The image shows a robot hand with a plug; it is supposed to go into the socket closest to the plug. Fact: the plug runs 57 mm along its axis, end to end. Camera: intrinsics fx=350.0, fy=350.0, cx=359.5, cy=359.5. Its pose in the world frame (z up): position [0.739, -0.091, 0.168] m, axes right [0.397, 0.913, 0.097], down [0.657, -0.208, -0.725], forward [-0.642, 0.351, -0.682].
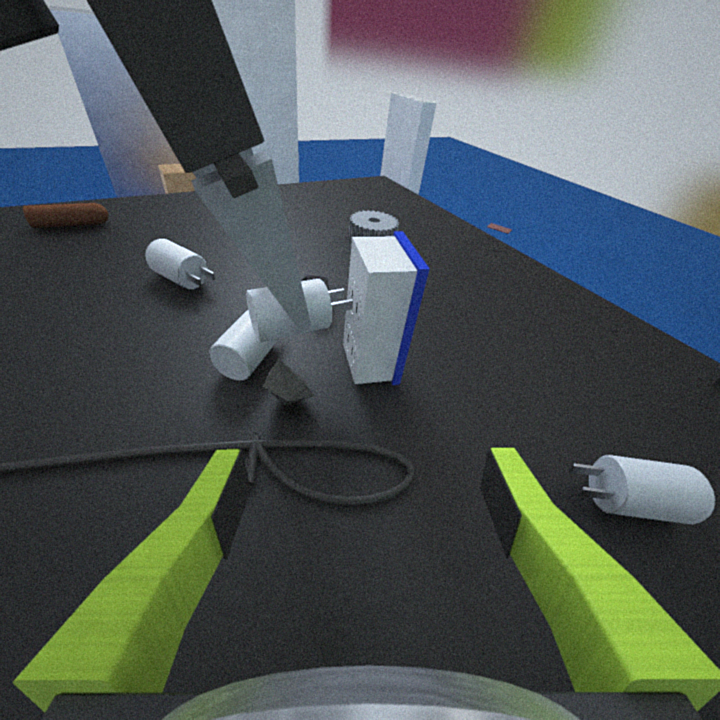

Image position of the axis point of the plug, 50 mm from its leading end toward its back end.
(264, 314)

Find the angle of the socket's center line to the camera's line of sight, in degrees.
77°

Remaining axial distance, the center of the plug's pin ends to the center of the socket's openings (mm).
2.7 mm

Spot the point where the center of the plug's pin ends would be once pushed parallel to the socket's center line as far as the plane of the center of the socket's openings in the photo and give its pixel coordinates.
(352, 298)

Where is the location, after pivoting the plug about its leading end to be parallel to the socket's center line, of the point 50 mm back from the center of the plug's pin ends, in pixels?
(261, 302)

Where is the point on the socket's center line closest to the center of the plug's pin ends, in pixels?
(349, 301)

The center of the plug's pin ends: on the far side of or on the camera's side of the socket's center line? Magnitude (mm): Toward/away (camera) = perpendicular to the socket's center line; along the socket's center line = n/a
Hard to tell from this view: probably between 5.0 mm to the camera's side and 6.0 mm to the far side. A closer look or another angle would help.

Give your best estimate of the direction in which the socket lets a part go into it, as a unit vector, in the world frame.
[0.18, 0.98, 0.00]

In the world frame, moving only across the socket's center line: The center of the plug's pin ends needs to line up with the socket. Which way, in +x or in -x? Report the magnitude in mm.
+x, 4.4 mm

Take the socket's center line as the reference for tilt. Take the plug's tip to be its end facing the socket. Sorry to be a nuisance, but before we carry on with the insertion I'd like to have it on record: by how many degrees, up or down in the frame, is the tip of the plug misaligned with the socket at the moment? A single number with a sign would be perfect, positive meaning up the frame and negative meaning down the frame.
+7°

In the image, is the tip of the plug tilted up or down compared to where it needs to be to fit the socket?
up

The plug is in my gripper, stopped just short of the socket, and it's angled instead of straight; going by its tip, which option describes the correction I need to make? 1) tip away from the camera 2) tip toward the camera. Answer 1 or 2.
2

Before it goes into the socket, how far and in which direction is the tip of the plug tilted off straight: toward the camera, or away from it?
10° away from the camera

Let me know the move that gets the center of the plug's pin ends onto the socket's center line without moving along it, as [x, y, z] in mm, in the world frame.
[4.4, -0.8, 1.0]
